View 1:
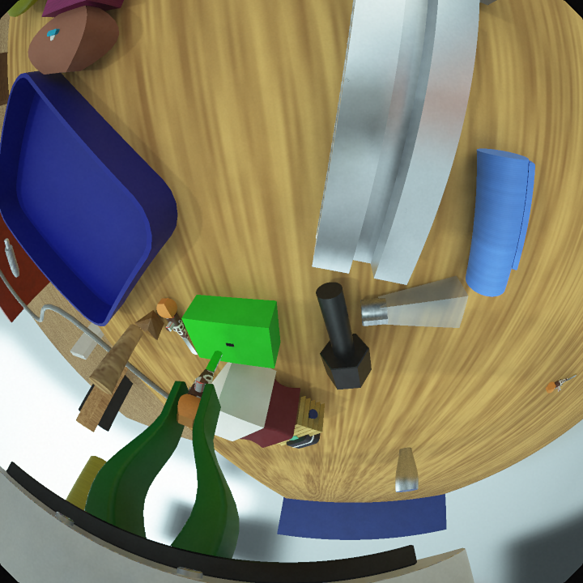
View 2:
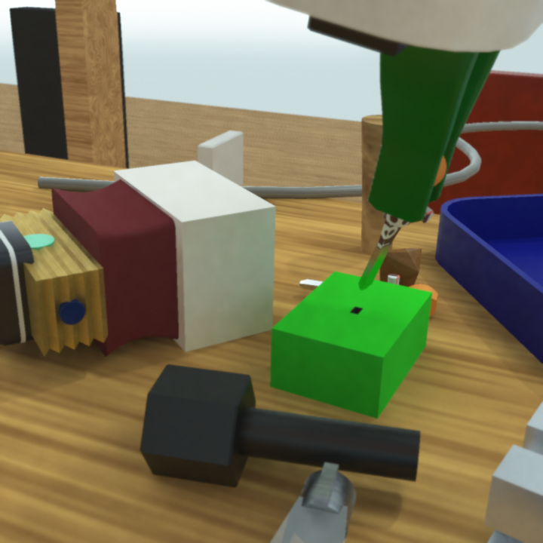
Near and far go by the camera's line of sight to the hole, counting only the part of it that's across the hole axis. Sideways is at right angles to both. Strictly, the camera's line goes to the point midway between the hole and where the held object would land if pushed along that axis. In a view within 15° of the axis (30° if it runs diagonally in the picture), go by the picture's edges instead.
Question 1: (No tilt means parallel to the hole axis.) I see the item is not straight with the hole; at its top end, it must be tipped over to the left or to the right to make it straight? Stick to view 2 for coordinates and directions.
It must be tipped to the left.

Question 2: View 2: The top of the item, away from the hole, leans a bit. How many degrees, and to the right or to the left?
17° to the right

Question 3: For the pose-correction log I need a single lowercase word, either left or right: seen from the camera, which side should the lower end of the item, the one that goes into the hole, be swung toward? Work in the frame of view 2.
right

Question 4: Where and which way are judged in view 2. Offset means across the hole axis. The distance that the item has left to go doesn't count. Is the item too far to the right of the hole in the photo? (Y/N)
Y

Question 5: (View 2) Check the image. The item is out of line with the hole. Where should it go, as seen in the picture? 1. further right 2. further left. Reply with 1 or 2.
2

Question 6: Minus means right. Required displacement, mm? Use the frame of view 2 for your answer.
1 mm

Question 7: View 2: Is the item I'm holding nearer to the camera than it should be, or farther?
It's farther than it should be.

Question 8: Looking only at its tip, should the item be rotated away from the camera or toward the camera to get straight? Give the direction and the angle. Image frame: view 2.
Toward the camera, 14°

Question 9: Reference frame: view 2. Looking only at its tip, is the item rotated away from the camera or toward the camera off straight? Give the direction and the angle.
Away from the camera, 14°

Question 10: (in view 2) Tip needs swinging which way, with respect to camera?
Toward the camera.
